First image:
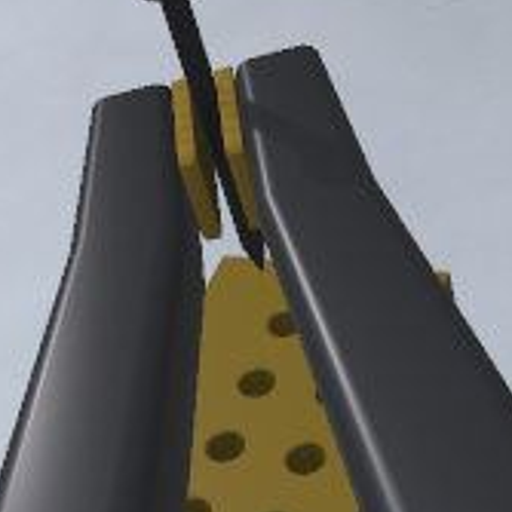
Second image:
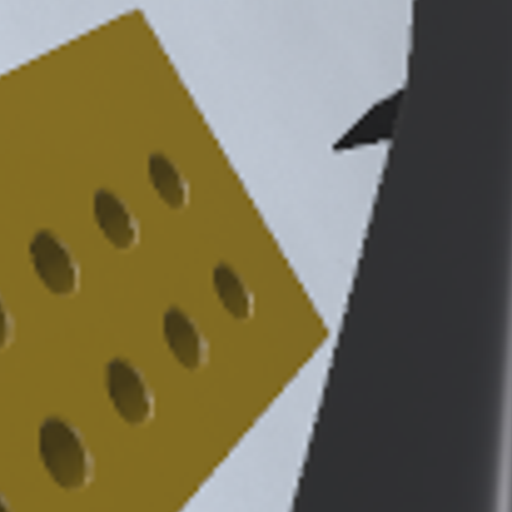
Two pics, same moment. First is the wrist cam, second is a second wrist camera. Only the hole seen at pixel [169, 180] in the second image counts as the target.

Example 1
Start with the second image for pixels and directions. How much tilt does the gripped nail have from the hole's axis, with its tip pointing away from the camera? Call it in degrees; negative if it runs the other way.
0
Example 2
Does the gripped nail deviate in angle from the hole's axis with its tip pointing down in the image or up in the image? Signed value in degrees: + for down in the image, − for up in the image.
0
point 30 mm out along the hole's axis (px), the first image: x=226, y=134
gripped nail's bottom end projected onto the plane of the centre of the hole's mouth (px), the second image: x=156, y=249
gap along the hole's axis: 16.3 mm
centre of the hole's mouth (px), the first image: x=285, y=322
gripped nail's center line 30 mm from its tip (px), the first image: x=191, y=50
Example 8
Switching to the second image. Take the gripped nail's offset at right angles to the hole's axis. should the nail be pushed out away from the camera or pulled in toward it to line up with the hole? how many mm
pushed out away from the camera, 6.9 mm
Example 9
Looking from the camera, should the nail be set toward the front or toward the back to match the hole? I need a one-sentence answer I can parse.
It should be set toward the back.
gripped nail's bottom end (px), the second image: x=334, y=149
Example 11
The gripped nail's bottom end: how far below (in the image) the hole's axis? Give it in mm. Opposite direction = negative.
+4.1
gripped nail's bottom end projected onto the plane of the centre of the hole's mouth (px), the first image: x=293, y=367
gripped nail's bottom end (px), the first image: x=262, y=270
